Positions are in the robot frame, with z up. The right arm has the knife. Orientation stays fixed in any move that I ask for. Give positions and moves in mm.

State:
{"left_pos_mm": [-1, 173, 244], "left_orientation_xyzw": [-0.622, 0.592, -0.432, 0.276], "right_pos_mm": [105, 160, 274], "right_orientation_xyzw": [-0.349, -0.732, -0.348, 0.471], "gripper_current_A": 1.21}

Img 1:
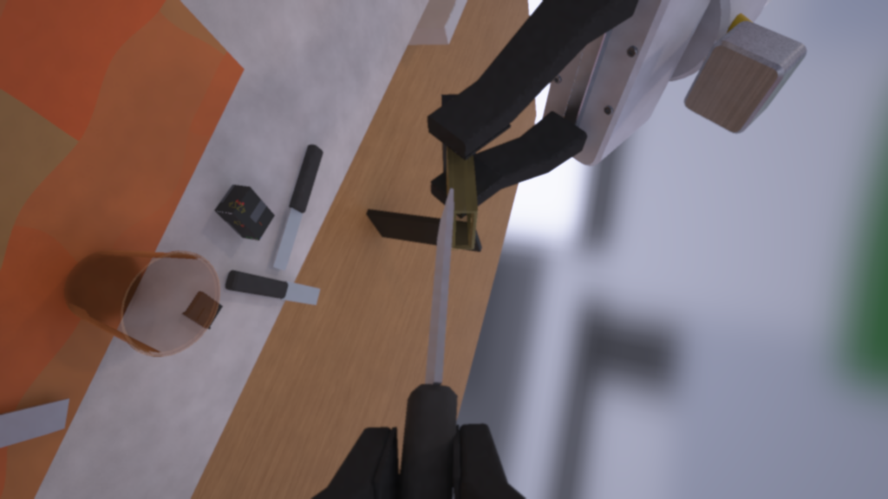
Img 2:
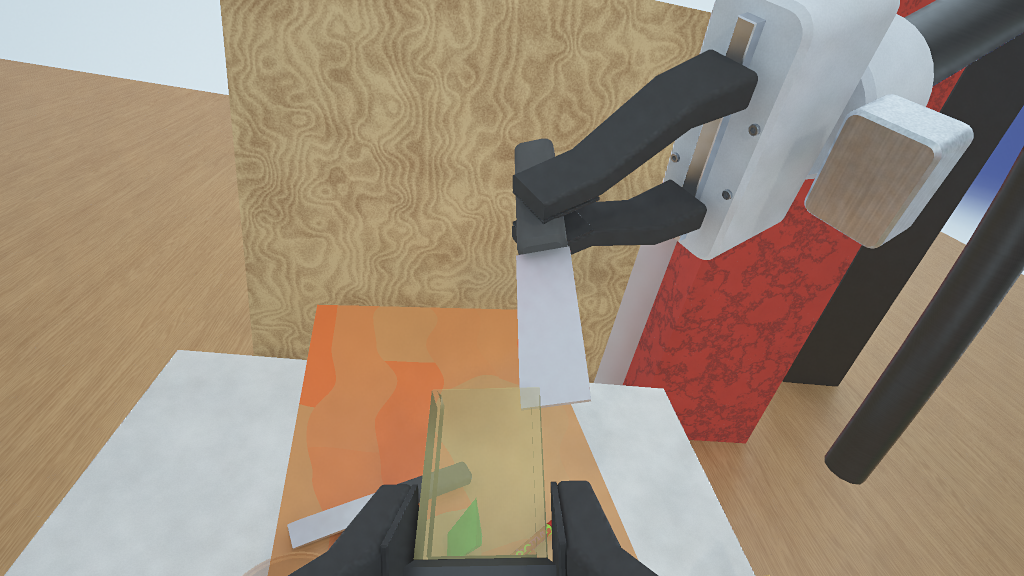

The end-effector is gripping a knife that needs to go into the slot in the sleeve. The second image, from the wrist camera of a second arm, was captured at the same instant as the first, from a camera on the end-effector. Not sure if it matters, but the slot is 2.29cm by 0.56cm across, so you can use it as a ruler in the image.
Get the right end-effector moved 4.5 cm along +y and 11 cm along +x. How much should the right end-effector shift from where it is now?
[110, 45, 0]
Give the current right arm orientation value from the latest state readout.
[-0.349, -0.732, -0.348, 0.471]
